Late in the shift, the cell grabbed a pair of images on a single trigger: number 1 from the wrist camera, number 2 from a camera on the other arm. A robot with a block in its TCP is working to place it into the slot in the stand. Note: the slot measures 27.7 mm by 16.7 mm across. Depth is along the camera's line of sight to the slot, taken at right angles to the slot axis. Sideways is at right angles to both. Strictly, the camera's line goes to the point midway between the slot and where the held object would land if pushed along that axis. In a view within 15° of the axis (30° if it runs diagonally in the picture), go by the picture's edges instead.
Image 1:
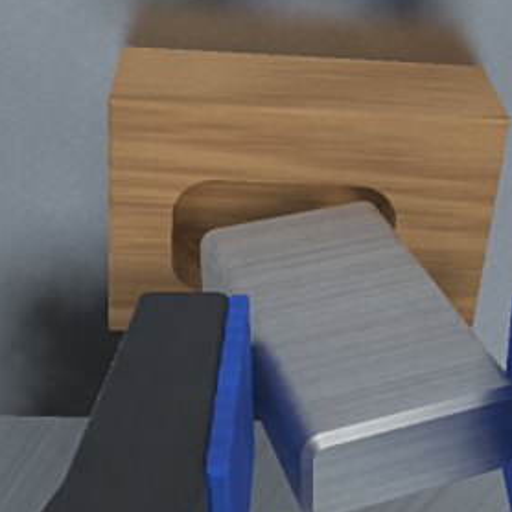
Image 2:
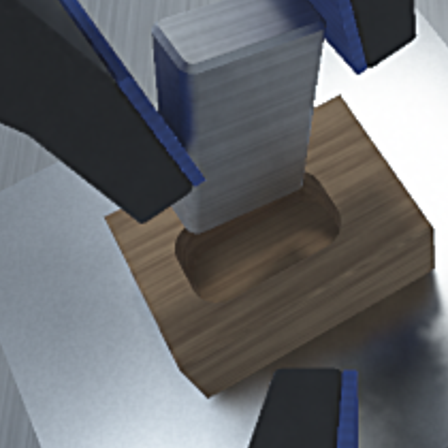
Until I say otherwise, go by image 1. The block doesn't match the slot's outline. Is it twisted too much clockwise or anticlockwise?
anticlockwise
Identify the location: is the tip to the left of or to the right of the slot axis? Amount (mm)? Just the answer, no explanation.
0.6 mm right
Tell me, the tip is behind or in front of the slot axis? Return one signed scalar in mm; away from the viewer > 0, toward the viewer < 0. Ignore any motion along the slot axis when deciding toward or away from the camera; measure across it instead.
-4.3
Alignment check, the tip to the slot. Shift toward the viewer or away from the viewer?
away
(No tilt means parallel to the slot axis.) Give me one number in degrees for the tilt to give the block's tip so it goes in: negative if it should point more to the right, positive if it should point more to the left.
-16°
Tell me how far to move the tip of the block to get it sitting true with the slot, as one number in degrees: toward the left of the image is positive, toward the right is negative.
-16°
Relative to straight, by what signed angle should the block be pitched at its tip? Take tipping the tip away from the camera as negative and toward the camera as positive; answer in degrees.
-2°
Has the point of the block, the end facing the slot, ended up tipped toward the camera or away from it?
Toward the camera
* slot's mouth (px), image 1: (283, 241)
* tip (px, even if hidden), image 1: (288, 248)
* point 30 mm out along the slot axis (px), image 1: (293, 399)
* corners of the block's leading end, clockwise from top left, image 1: (205, 233), (367, 202), (365, 262), (208, 295)
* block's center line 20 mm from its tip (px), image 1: (351, 351)
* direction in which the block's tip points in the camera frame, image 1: [-0.35, -0.45, 0.82]
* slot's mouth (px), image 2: (257, 234)
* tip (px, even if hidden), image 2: (235, 191)
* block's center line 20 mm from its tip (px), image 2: (238, 106)
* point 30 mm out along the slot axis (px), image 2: (210, 136)
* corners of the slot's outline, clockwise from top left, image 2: (164, 236), (306, 160), (352, 232), (205, 313)
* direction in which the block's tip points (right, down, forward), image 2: [-0.17, 0.54, 0.82]
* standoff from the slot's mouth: 8.4 mm
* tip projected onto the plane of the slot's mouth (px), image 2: (247, 215)
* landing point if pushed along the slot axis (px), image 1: (286, 211)
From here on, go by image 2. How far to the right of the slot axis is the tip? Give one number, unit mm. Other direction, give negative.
-0.3
